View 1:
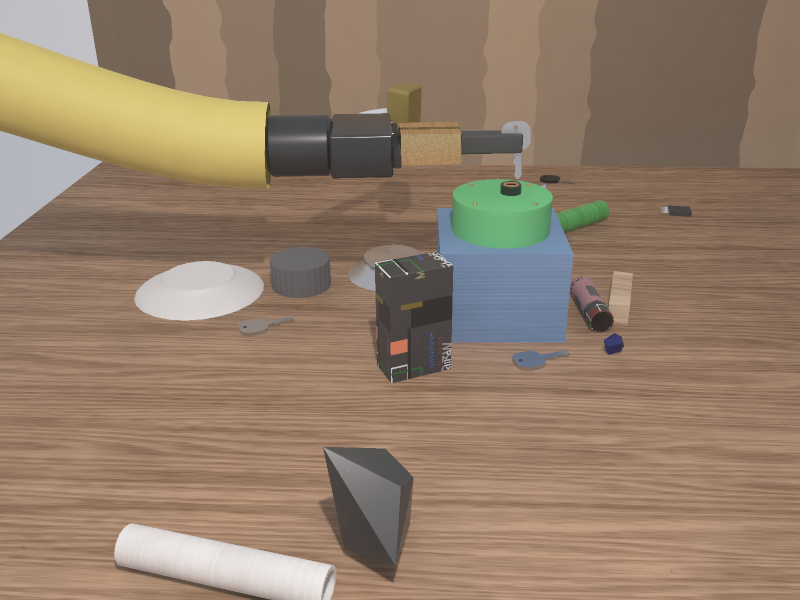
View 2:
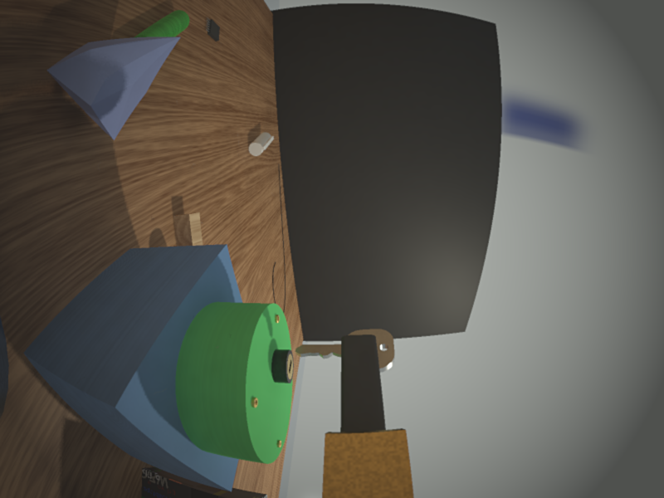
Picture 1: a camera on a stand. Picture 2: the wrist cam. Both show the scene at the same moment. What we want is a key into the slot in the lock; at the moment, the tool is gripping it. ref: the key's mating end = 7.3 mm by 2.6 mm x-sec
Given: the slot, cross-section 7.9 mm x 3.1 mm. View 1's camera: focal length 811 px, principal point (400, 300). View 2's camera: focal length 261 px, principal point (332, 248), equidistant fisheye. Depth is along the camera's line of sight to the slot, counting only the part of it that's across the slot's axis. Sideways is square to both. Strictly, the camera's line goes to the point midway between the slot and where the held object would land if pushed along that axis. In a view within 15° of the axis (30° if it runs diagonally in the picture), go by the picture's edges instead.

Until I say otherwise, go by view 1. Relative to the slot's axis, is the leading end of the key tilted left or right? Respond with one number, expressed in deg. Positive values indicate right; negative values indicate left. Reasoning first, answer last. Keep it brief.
Leading end at (517, 178)
30 mm back along its center line: (515, 143)
If it were straight, that would be at (519, 144)
The difference has a component of 3.4 px left
At about 1.21 px/mm, that's 3.4 / 1.21 = 2.8 mm
Its rear end leans asin(2.8 / 30) = 5° that way, so its leading end points right
=> 5

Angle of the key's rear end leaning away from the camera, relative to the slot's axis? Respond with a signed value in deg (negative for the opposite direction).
6

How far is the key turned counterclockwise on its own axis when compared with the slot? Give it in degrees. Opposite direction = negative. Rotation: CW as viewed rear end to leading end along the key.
3

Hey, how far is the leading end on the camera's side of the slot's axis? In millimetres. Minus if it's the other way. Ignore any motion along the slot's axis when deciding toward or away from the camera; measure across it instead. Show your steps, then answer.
View 1: leading end at (517, 178), slot at (511, 184)
View 2: leading end at (296, 351), slot at (290, 366)
Let g be the gap along the axis, d the offset away from view 1's camera, and s the offset to the right in view 1
s ≈ 4.9 mm
In view 1 it looks 5.0 mm out along the axis: 0.95 g + 0.32 d = 5.0
In view 2 it looks -7.9 mm across the axis (down is positive): -0.69 d - 0.72 s = -7.9
Solving: g = 3.1 mm, d = 6.3 mm
=> -6.3
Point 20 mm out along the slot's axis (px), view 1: (512, 161)
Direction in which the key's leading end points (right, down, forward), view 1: [0.09, 0.93, 0.35]
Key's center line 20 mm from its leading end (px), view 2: (335, 351)
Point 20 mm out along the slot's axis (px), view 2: (329, 367)
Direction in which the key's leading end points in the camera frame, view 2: [-0.98, 0.09, 0.17]
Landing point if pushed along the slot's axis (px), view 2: (290, 351)
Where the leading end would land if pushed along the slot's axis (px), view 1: (517, 182)
